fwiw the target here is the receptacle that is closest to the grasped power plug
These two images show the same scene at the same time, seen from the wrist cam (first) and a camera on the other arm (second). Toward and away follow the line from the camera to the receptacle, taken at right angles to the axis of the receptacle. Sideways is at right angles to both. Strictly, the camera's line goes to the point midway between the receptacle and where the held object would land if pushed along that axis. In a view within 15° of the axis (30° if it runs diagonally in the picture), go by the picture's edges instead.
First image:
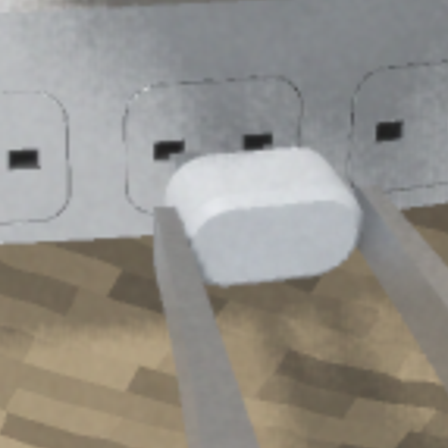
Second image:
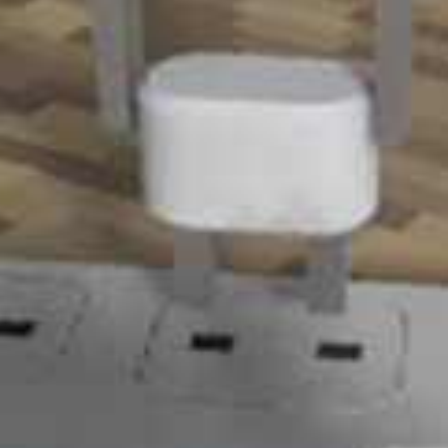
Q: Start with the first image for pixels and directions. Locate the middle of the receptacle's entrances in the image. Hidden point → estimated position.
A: (214, 147)
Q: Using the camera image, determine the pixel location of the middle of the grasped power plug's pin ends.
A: (230, 155)
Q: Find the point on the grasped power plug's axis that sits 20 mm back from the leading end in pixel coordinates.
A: (250, 194)
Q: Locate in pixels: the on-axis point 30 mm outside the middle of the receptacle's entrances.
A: (242, 205)
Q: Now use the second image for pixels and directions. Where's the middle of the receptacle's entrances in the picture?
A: (275, 346)
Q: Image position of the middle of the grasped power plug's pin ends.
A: (262, 306)
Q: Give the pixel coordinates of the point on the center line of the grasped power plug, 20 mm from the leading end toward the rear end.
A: (259, 198)
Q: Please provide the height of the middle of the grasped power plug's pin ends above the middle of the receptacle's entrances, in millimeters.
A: 8.9
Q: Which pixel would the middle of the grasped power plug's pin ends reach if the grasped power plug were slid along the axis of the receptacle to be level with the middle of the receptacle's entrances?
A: (262, 351)
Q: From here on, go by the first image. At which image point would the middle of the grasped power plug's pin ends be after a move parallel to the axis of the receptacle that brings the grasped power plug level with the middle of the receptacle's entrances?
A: (222, 140)
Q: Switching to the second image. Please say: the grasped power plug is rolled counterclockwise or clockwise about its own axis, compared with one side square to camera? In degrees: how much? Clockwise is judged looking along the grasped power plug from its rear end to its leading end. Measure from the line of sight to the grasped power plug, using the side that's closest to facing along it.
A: 9° clockwise
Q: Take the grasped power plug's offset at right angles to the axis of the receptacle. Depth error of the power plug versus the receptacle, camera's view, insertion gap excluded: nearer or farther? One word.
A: nearer
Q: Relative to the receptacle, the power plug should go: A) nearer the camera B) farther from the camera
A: B
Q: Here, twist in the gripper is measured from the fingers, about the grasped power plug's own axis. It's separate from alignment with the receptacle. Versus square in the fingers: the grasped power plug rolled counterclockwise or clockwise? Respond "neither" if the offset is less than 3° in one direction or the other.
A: neither
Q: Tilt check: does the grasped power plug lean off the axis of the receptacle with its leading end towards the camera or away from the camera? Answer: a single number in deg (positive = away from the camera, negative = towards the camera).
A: 0
